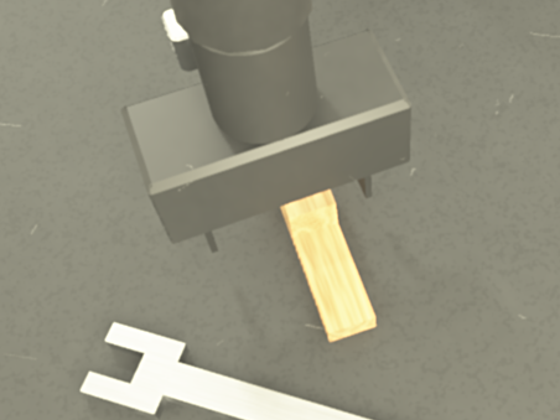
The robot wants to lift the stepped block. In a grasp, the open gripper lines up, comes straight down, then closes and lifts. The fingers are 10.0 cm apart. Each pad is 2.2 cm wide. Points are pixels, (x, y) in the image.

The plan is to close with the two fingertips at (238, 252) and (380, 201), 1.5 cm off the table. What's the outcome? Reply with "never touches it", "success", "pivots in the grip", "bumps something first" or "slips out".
success
